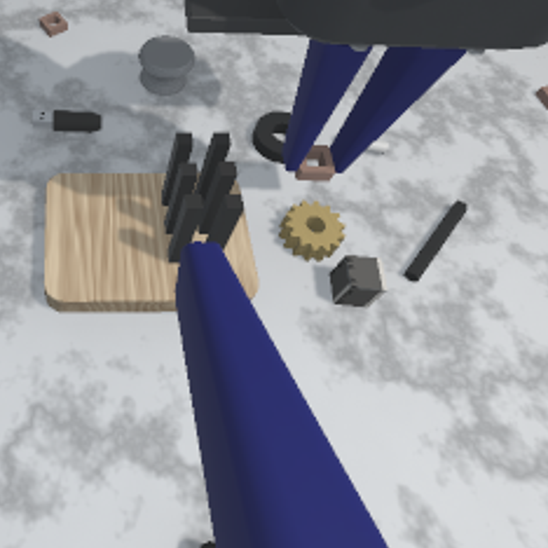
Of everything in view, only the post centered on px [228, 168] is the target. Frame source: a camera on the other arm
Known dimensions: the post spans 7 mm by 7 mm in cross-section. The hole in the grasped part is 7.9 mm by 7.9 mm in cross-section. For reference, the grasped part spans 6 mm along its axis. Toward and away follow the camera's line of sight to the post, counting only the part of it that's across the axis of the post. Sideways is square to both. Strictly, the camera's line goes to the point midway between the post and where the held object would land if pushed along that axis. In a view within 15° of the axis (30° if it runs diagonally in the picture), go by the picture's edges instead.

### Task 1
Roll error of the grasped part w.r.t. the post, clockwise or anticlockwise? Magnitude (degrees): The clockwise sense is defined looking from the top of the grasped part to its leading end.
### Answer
Clockwise, 3°
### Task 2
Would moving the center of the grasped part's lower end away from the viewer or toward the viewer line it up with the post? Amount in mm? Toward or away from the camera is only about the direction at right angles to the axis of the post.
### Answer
Toward, 17 mm
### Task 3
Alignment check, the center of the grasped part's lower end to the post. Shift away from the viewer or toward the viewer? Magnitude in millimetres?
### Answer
Toward, 17 mm
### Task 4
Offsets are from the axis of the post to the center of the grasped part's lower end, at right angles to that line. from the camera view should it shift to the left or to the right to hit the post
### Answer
to the left
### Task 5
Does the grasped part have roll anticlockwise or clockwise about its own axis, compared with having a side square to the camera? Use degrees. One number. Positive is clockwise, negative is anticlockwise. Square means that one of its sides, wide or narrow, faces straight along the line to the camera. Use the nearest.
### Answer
-33
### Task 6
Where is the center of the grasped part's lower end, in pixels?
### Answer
(309, 167)
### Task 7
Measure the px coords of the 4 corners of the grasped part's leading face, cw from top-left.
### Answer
(290, 153), (323, 154), (329, 181), (295, 180)
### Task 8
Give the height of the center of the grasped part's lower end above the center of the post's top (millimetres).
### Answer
1 mm
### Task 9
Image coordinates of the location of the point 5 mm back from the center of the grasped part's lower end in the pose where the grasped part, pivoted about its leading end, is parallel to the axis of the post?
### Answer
(314, 160)
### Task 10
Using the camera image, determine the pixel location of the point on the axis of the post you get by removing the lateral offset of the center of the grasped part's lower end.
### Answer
(228, 167)
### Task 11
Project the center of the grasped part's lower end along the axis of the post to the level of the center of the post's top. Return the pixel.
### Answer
(308, 169)
